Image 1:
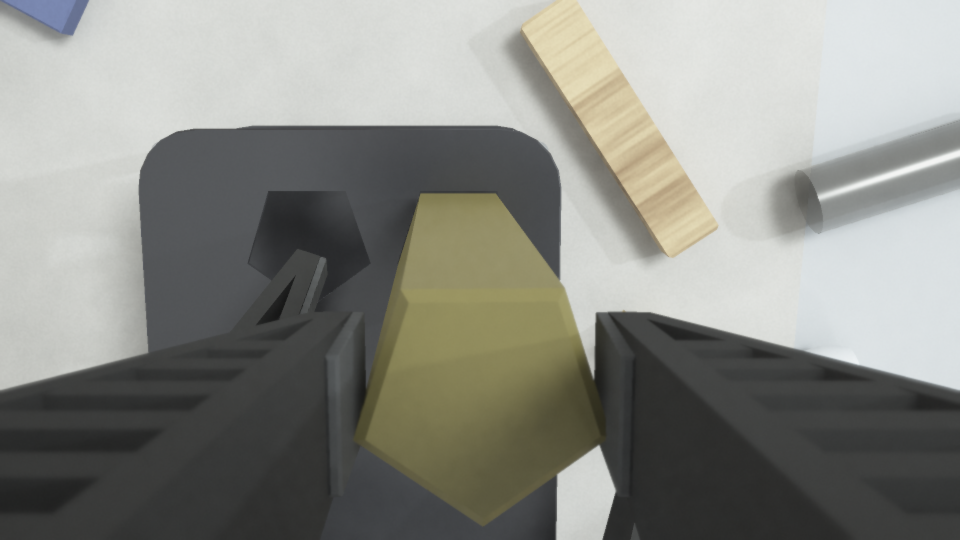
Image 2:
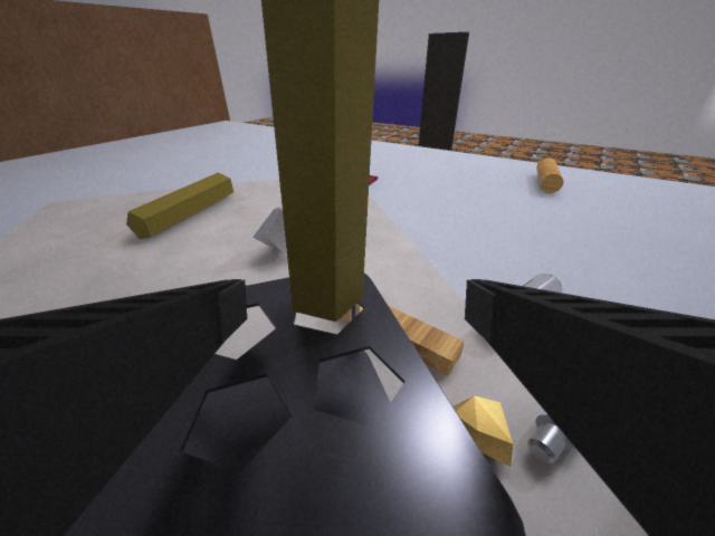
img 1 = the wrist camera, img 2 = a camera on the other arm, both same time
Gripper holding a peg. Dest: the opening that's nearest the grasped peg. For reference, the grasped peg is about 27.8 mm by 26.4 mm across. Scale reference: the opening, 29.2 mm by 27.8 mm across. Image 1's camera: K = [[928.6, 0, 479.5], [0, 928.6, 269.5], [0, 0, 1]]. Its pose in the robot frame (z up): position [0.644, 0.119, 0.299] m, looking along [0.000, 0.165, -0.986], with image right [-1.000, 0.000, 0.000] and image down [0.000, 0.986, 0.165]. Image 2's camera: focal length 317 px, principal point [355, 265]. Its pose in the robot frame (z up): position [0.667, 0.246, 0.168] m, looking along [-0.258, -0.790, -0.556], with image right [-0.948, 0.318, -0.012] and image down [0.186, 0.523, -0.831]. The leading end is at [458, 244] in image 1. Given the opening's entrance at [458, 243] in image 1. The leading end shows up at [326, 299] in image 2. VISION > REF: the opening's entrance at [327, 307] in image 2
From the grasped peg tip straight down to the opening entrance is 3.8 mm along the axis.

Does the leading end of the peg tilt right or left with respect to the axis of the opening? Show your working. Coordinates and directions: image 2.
Leading end at [326, 299]
50 mm back along its center line: [322, 176]
If it were straight, that would be at [315, 176]
The difference has a component of 7.2 px right
At about 3.21 px/mm, that's 7.2 / 3.21 = 2.2 mm
Its rear end leans asin(2.2 / 50) = 3° that way, so its leading end points left
Final answer: Left
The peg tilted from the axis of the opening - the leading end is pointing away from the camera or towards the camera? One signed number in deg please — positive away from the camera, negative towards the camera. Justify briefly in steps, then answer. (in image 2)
If it were straight, the peg would be seen about 50° from end-on
It's seen about 51° from end-on
Its rear end leans 51 - 50 = 1° away from the camera, so its leading end points towards the camera
Final answer: -1
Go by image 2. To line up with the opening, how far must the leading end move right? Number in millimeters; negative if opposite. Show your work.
Leading end at [326, 299], opening at [327, 307]
Gap along the axis ≈ 3.8 mm
Pushed straight in, it lands at [326, 307]
Its miss has a component of 0.3 px left
Scale that way ≈ 2.48 px/mm
Offset = 0.3 / 2.48 = 0.1 mm
Final answer: +0.1
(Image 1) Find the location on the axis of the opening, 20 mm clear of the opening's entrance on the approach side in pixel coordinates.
[456, 256]
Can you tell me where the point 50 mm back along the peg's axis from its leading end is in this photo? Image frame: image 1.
[464, 282]
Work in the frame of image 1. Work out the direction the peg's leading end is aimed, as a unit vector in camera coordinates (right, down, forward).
[-0.05, -0.17, 0.99]
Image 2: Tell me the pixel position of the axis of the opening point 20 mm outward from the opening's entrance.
[323, 266]
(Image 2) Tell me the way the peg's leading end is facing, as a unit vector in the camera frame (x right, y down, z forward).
[-0.03, 0.84, 0.54]
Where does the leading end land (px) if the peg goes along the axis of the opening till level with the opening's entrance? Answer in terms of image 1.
[458, 241]
